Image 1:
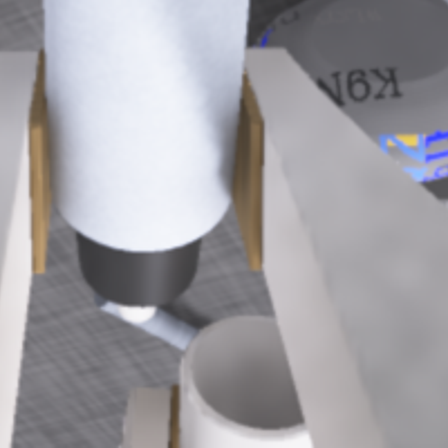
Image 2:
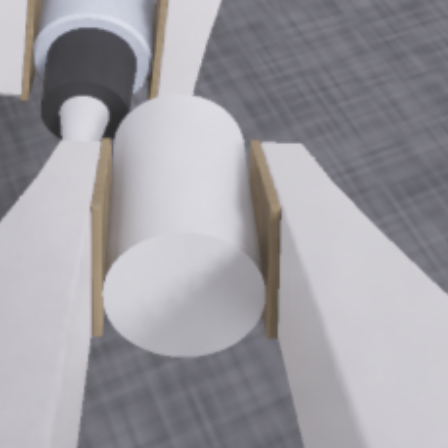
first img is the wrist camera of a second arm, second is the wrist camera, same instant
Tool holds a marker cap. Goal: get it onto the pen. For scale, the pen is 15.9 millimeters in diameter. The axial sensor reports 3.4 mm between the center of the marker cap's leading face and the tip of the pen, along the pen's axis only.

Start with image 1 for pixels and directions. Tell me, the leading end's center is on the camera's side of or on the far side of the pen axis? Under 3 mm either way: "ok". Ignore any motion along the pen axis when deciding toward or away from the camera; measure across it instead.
camera's side

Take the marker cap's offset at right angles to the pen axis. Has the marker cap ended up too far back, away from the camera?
No

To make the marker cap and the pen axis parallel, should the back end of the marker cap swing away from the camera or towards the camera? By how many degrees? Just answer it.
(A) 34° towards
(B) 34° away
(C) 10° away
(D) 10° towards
C

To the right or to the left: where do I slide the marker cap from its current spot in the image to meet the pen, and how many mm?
To the left, 15.5 mm
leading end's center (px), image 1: (260, 371)
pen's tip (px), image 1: (136, 304)
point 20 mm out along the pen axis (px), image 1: (133, 407)
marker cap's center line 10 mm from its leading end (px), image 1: (257, 438)
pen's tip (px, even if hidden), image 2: (79, 153)
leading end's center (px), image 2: (178, 148)
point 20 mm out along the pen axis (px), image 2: (63, 264)
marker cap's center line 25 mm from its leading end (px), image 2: (183, 274)
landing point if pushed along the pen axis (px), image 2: (178, 132)
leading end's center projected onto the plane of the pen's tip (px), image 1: (262, 353)
